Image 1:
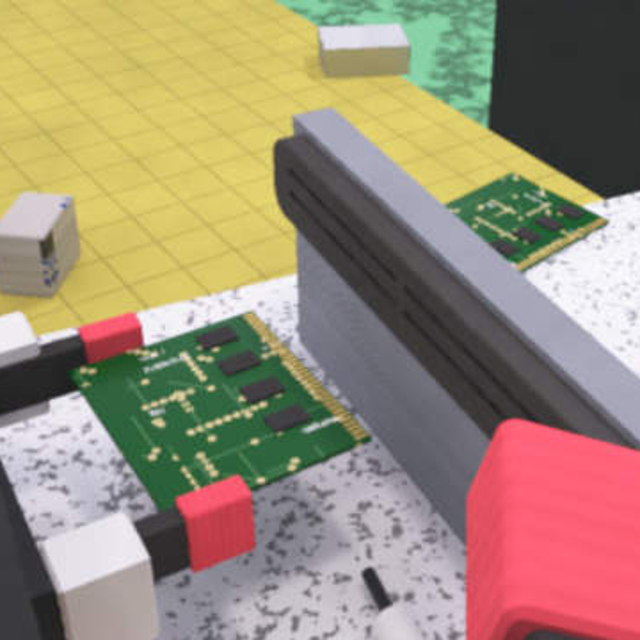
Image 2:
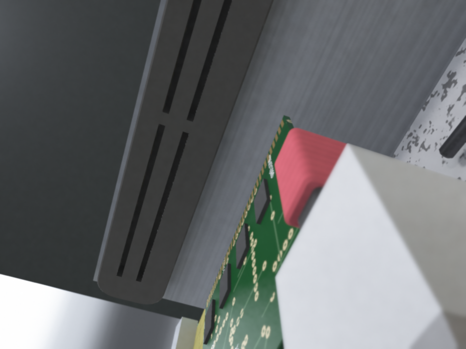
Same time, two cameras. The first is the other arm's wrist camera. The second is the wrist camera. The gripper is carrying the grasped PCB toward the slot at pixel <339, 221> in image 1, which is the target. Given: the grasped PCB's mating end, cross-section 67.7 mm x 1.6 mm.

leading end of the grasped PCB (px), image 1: (308, 371)
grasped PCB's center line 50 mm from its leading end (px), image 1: (136, 435)
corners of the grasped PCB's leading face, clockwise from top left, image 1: (254, 311), (369, 433), (369, 438), (254, 316)
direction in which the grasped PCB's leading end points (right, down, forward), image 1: [0.81, -0.27, 0.53]
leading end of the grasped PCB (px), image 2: (242, 220)
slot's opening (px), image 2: (138, 209)
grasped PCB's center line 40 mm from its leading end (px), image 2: (248, 328)
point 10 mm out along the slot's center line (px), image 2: (131, 226)
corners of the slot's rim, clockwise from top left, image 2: (158, 126), (164, 128), (122, 275), (116, 274)
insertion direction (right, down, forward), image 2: [0.01, -0.50, 0.87]
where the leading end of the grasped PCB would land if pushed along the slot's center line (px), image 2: (242, 183)
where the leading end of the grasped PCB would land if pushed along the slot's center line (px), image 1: (374, 349)
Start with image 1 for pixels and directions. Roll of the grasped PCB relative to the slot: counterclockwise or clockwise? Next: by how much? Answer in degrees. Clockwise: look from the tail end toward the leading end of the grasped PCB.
0 degrees
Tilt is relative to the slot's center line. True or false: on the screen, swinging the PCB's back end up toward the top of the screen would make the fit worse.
False
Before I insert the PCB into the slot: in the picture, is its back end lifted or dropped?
Dropped
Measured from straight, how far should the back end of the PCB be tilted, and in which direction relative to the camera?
3°, away from the camera
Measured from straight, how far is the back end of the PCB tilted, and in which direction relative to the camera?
3°, toward the camera
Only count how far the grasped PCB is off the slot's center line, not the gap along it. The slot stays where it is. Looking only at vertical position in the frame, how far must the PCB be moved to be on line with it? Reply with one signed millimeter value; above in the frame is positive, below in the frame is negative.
+38.1 mm
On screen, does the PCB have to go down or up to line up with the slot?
Up
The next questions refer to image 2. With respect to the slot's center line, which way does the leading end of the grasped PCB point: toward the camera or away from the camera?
away
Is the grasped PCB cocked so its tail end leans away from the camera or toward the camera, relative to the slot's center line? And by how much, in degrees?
toward, 4 degrees
